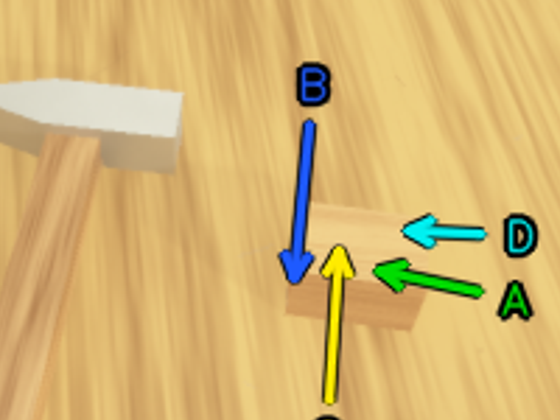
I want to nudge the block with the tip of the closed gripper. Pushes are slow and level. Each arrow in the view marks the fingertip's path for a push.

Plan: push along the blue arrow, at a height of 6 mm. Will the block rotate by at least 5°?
Yes
